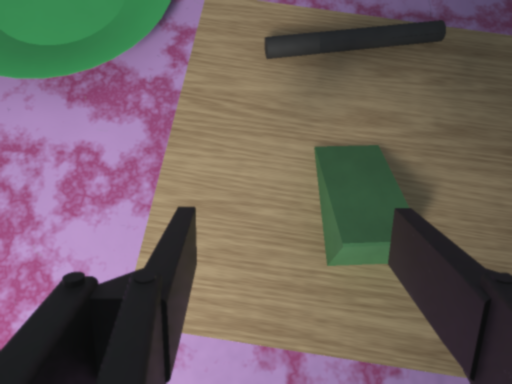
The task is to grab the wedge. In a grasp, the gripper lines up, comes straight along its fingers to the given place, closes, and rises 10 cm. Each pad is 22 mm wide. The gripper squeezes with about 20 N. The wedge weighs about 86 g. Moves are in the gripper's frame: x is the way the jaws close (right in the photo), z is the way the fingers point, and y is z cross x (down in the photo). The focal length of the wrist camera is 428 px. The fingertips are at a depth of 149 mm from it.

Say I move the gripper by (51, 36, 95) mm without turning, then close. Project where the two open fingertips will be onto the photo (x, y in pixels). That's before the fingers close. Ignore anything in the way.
(302, 228) and (416, 229)

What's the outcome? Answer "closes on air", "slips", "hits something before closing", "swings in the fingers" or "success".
success

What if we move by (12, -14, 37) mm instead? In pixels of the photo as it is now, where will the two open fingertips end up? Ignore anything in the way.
(233, 170) and (394, 172)

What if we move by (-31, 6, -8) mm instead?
(99, 263) and (305, 264)

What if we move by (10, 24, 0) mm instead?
(225, 297) and (410, 297)

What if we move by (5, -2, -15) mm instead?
(208, 248) and (423, 249)

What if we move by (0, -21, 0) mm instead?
(194, 178) and (397, 180)
